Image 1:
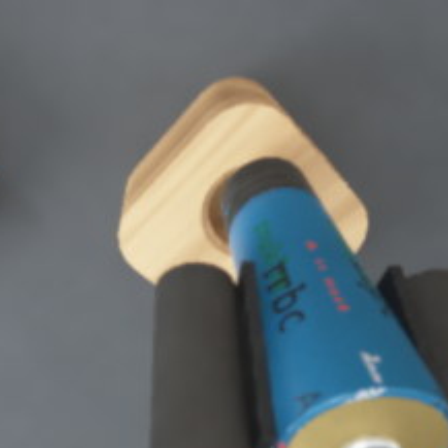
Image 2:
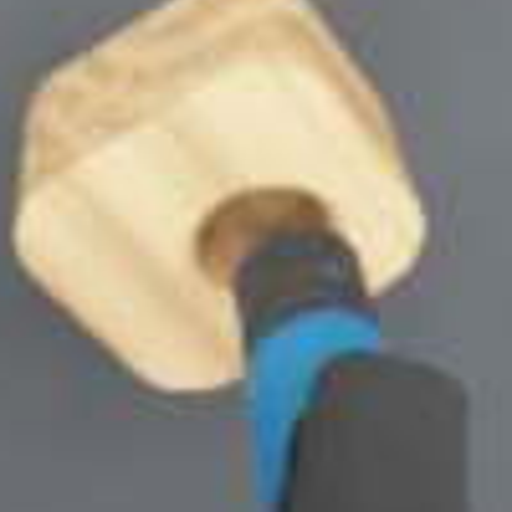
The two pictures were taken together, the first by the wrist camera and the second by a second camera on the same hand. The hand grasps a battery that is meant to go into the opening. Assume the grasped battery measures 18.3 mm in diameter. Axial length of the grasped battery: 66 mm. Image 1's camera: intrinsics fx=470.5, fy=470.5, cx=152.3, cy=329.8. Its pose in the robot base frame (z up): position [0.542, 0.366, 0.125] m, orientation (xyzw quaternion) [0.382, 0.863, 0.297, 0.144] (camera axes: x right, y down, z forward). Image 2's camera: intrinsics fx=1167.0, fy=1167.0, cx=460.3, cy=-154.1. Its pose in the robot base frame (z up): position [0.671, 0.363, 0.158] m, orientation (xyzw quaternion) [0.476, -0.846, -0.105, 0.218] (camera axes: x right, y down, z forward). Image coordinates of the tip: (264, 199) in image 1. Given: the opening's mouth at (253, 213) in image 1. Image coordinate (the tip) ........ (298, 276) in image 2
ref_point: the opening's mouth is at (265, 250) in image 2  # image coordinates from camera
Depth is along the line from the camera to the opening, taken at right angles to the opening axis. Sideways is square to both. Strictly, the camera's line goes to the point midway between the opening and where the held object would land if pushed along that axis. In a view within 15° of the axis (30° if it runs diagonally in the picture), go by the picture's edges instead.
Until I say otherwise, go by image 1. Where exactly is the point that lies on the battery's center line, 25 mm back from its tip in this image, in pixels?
(288, 259)

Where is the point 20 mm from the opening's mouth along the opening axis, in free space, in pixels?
(268, 258)

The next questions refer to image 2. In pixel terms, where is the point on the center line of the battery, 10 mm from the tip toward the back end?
(308, 329)

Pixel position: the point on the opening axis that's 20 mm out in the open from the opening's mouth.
(284, 359)

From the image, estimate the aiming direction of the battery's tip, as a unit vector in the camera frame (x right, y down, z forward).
[-0.27, -0.39, 0.88]

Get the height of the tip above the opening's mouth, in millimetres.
3

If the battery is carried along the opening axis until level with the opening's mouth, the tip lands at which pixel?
(294, 260)

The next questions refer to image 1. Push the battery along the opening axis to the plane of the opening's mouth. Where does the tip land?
(261, 193)

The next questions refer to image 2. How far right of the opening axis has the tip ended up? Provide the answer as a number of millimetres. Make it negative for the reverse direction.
4

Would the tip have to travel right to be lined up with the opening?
No

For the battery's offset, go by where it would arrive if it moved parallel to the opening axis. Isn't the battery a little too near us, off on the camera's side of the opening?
No

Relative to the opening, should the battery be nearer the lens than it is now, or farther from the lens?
Nearer
